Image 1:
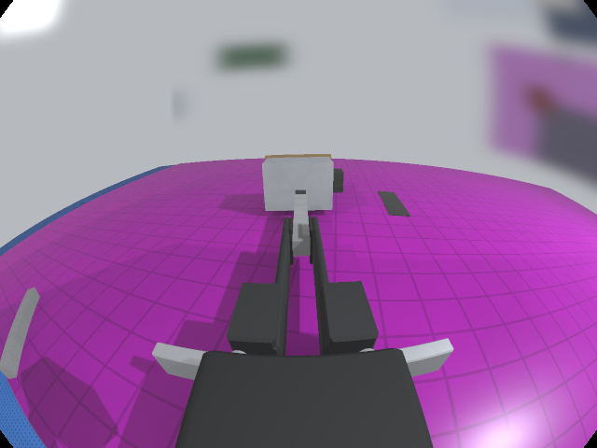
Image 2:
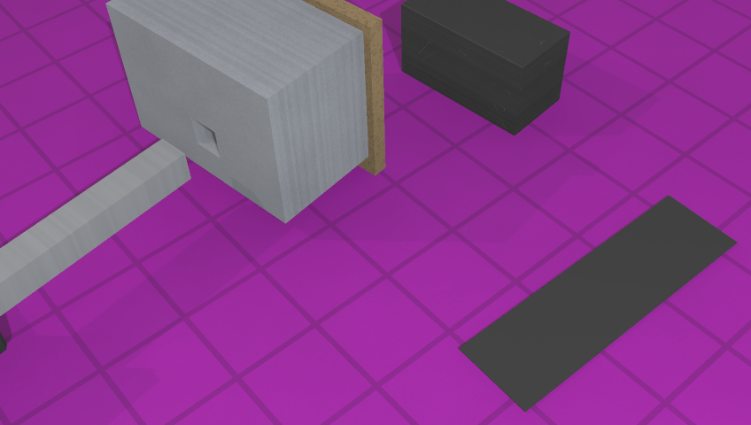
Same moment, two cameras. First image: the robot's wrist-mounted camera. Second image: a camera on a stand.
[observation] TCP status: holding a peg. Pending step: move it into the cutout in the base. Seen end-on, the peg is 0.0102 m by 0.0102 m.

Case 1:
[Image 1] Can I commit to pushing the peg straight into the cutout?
Yes. It's lined up and straight, so guide it straight in.
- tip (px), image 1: [300, 199]
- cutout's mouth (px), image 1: [300, 195]
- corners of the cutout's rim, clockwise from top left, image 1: [295, 190], [306, 189], [306, 200], [295, 200]
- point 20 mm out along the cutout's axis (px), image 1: [300, 201]
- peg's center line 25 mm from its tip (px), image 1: [300, 208]
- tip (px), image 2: [176, 158]
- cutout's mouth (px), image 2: [205, 137]
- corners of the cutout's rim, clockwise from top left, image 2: [190, 116], [214, 132], [220, 158], [196, 143]
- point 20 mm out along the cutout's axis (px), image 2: [154, 173]
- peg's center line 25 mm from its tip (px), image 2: [108, 206]
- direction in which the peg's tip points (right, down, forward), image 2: [0.66, -0.57, 0.50]
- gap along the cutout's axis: 11.4 mm
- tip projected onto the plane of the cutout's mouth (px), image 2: [205, 138]
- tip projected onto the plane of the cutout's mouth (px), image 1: [300, 195]
